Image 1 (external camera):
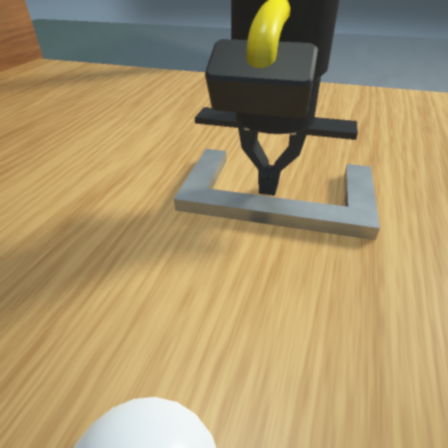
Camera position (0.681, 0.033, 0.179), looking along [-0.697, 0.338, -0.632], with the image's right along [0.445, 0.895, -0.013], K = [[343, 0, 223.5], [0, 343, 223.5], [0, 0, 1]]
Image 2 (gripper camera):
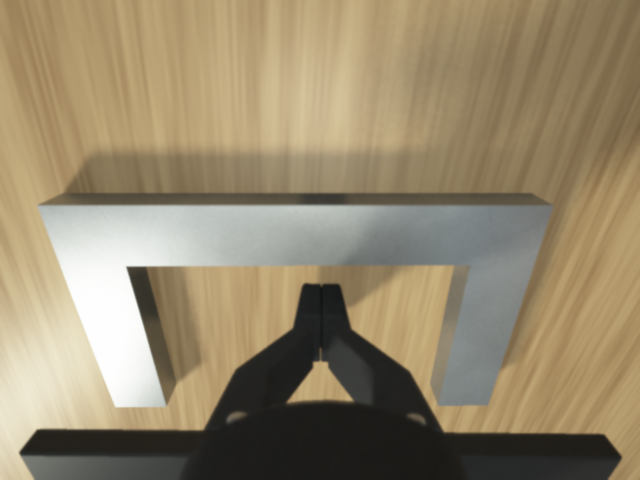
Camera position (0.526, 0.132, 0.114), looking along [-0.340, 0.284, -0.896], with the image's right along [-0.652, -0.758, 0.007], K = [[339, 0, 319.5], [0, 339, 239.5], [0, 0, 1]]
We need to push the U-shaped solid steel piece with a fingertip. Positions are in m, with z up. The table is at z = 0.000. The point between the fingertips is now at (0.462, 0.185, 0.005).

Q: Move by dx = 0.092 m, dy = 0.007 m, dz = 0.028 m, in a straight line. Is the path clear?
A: No

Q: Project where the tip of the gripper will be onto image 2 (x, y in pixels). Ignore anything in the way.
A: (48, 158)

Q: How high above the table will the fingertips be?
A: 0.033 m

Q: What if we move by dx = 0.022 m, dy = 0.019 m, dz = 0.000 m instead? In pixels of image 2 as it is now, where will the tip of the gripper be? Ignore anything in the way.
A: (247, 297)

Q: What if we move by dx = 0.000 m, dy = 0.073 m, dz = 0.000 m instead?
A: (199, 390)
